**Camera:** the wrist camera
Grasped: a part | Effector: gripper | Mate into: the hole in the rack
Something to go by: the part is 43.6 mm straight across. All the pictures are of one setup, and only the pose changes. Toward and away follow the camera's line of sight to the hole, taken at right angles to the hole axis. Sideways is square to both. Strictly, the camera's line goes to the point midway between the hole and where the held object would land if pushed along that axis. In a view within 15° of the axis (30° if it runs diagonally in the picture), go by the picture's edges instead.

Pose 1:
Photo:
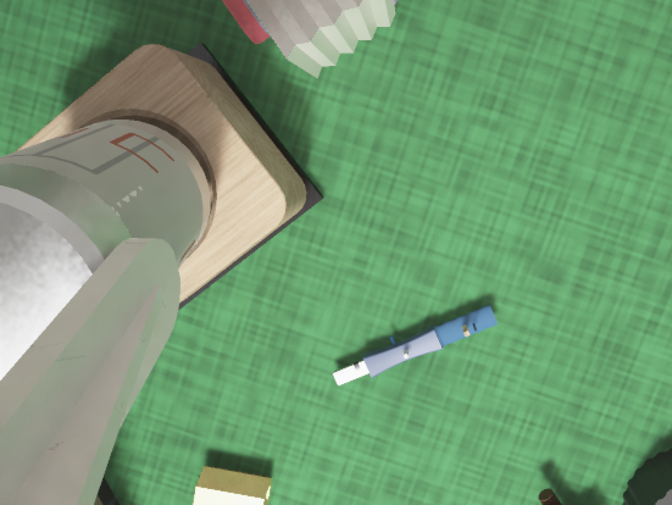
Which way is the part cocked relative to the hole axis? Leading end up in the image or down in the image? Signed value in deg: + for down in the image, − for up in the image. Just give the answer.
-10.7
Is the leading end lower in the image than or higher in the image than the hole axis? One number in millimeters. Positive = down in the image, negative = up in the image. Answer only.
0.8
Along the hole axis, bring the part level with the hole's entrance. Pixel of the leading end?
(144, 193)
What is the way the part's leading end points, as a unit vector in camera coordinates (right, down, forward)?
[-0.06, -0.29, 0.95]

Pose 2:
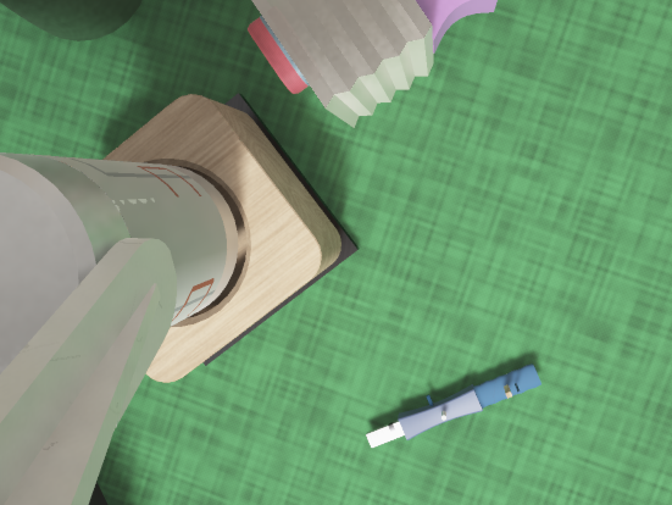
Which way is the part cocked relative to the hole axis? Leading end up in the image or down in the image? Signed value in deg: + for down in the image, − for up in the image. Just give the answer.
-0.1
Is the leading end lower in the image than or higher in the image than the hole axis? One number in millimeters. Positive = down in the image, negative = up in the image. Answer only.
-0.6
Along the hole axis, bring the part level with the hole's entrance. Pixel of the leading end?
(169, 241)
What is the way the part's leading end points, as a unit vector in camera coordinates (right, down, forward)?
[0.08, -0.05, 1.00]

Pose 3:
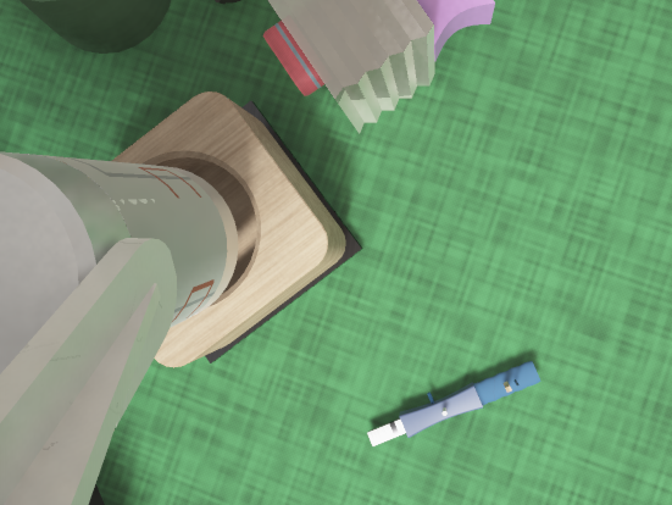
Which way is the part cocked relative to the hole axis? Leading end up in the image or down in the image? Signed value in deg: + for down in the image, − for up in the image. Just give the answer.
-5.3
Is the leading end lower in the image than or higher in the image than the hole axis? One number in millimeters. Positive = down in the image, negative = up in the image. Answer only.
3.9
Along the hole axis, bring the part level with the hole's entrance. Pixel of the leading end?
(181, 243)
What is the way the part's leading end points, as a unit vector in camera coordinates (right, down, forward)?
[0.08, -0.04, 1.00]

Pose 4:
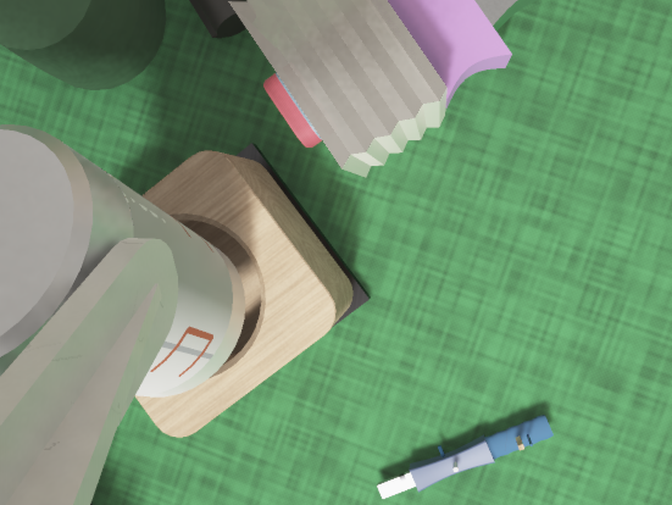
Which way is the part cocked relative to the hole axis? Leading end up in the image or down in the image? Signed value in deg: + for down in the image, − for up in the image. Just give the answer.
20.5
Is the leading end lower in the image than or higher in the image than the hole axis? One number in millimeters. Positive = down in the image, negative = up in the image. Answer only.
3.4
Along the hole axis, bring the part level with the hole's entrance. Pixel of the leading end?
(183, 310)
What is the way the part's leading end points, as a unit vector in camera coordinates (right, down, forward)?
[0.14, 0.34, 0.93]

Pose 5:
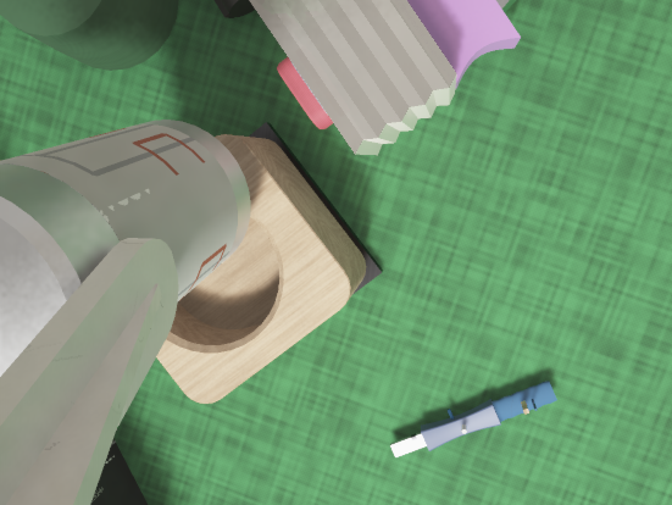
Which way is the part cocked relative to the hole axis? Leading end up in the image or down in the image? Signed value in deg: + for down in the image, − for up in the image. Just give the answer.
-9.9
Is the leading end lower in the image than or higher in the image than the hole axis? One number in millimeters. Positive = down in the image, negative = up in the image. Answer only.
-24.1
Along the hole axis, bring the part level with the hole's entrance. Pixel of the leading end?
(198, 193)
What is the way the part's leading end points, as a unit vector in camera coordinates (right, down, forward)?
[0.16, -0.29, 0.94]

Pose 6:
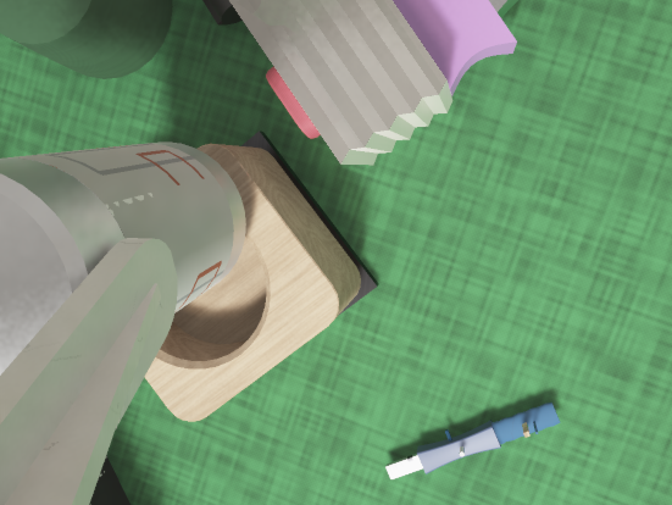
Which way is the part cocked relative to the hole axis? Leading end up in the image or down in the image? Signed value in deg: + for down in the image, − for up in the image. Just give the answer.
-5.2
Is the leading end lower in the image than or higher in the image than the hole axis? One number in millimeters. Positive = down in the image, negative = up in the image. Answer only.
-20.6
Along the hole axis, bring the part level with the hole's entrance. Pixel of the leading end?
(185, 217)
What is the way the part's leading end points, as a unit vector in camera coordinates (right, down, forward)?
[0.13, -0.17, 0.98]

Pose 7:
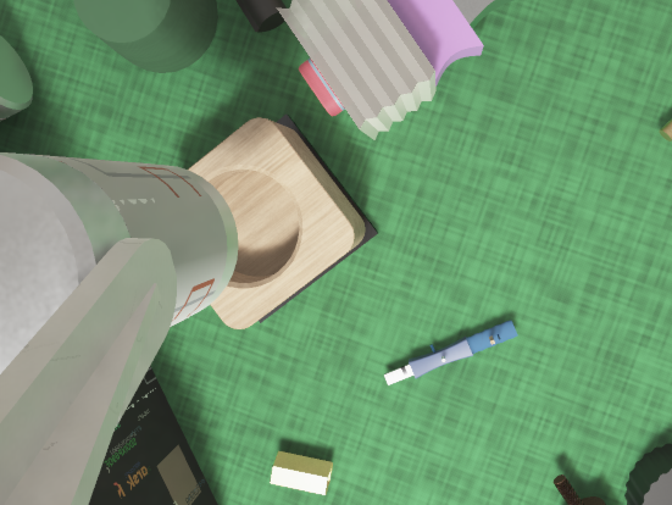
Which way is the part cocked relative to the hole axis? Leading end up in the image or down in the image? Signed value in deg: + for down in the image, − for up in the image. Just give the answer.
0.0
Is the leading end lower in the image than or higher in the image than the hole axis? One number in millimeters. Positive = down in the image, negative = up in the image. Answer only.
0.0
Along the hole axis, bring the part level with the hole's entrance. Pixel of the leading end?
(241, 226)
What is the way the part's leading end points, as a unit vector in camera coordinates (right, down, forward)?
[0.08, -0.04, 1.00]

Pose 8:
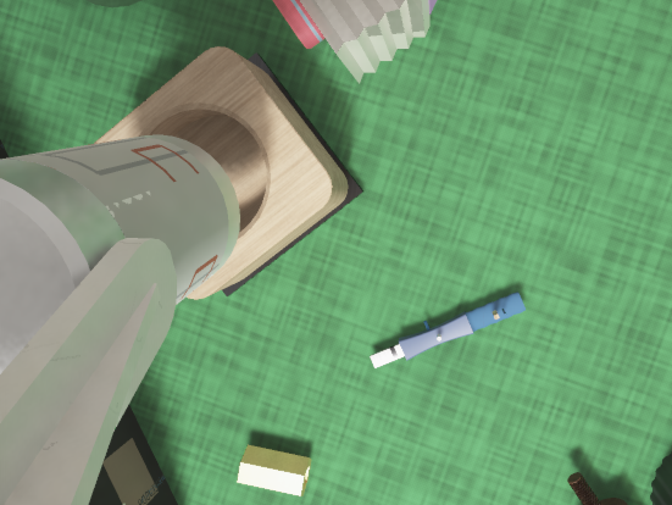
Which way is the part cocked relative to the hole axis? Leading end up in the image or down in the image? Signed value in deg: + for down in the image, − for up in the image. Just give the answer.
-9.4
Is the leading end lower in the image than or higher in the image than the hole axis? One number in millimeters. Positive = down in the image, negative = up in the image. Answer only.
10.3
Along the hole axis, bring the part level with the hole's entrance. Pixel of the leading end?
(207, 208)
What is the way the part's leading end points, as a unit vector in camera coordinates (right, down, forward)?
[0.10, -0.21, 0.97]
